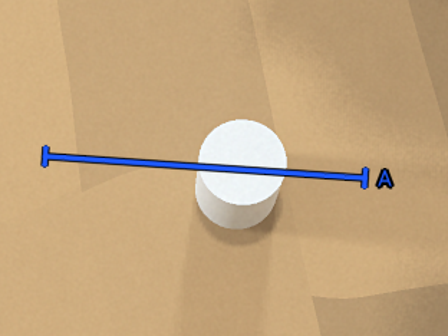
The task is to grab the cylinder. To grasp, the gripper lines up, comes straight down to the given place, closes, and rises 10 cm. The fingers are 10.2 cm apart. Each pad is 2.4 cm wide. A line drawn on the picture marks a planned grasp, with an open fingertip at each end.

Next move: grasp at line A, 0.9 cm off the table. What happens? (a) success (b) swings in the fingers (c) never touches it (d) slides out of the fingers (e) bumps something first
a
